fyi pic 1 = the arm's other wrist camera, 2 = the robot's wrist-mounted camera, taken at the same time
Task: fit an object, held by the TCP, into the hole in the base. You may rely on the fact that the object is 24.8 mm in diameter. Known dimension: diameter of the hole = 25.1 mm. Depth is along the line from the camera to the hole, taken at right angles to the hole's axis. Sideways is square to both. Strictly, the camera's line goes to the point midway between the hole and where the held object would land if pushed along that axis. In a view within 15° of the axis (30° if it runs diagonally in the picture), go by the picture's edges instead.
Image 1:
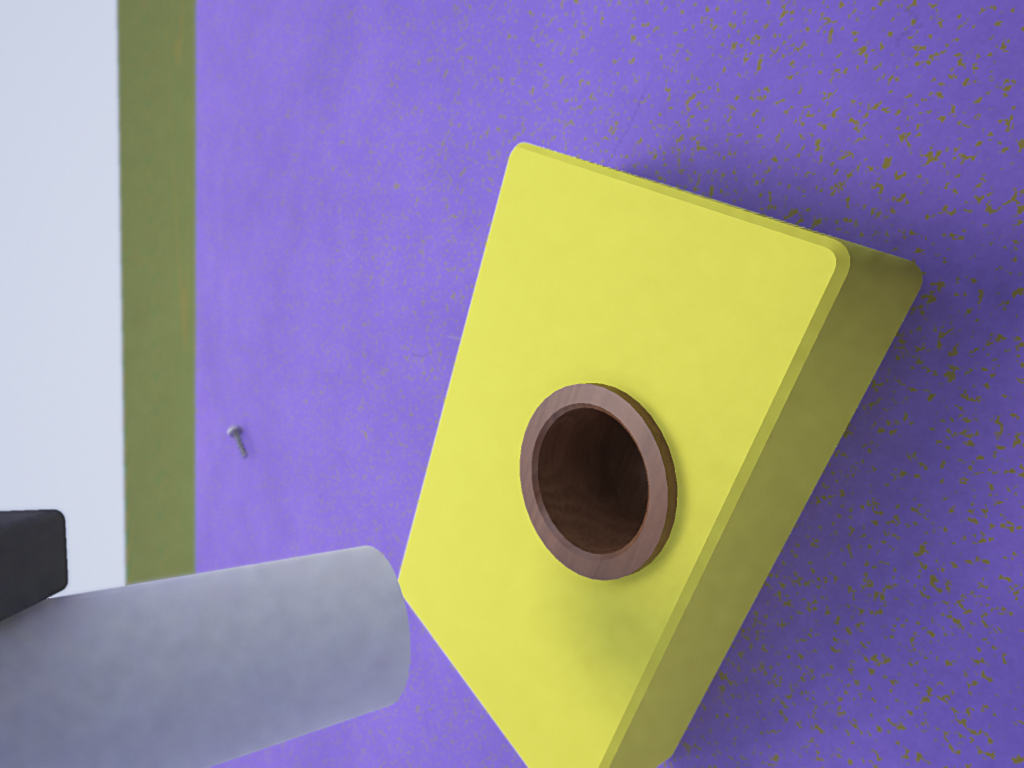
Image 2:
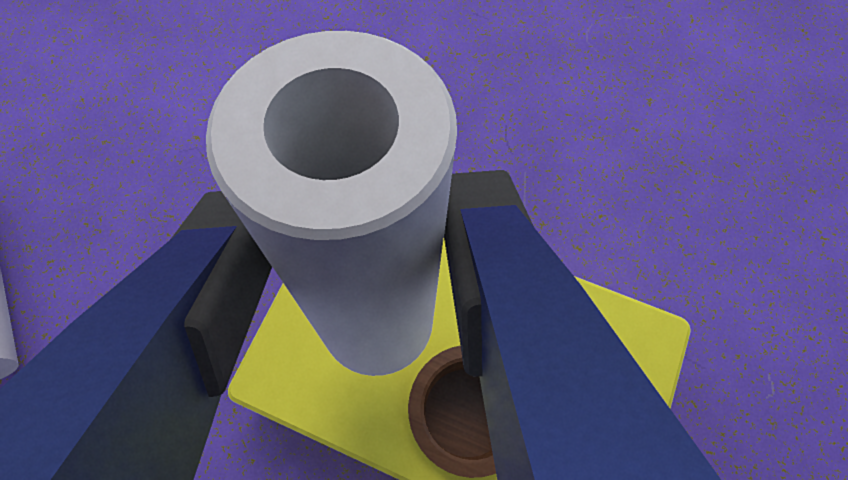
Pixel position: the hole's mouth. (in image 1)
(584, 481)
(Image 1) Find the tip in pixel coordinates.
(373, 623)
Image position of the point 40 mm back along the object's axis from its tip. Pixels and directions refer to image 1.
(71, 698)
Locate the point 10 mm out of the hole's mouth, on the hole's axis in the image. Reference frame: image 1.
(542, 489)
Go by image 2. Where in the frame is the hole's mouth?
(471, 408)
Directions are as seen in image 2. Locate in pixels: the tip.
(377, 318)
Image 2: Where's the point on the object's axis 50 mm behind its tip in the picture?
(354, 222)
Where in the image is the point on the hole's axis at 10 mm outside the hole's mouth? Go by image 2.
(474, 406)
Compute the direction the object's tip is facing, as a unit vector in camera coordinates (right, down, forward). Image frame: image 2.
[-0.01, 0.40, 0.92]
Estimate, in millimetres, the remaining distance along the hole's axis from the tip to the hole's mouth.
31 mm
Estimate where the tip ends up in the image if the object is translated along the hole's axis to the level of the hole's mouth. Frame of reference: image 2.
(388, 341)
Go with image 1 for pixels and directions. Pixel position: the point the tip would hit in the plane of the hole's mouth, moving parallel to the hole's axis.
(514, 577)
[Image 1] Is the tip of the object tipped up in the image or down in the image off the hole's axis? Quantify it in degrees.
down, 3°
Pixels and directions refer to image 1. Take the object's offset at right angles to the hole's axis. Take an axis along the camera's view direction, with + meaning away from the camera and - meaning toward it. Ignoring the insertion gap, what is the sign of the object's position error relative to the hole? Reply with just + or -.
+
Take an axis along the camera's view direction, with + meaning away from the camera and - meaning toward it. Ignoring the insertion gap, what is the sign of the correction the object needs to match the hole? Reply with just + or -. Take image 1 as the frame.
-
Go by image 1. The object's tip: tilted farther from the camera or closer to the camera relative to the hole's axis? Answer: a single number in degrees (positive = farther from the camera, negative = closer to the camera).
-2
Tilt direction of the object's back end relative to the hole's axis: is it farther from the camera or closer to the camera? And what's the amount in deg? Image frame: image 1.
farther, 2°
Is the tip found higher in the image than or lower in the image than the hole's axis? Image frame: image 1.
lower
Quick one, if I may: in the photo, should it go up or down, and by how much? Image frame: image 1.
Up, 13 mm
